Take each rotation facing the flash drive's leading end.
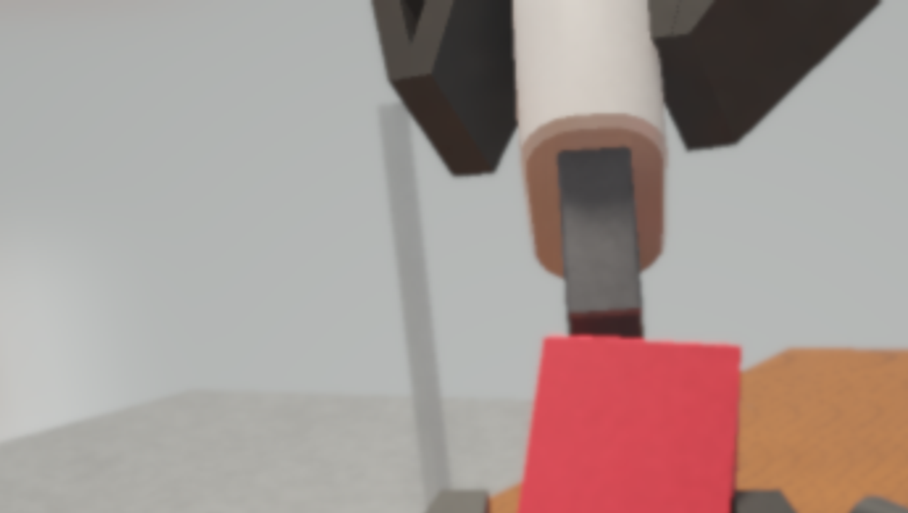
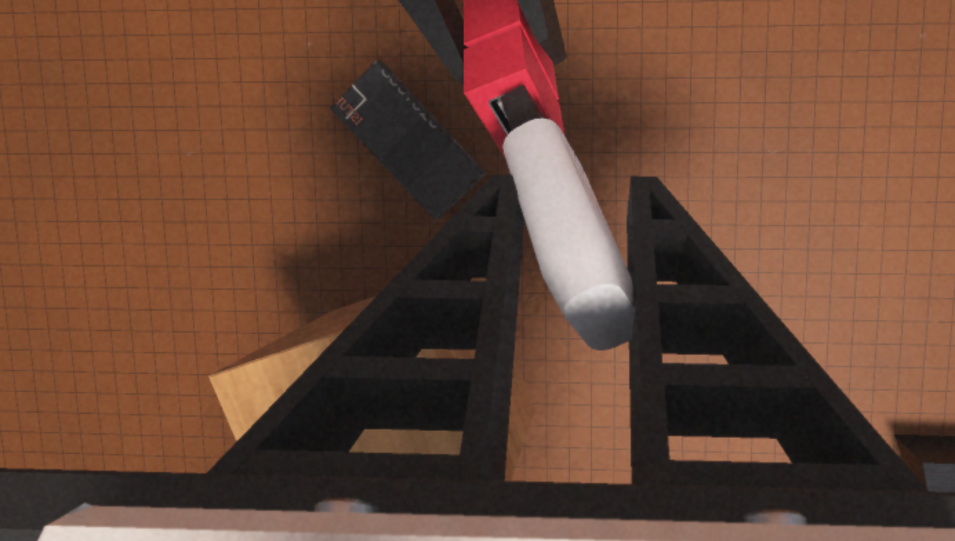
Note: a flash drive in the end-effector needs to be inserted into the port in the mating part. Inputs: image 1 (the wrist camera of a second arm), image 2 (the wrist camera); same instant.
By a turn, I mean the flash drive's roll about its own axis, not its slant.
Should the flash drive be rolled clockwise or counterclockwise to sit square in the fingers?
Counterclockwise
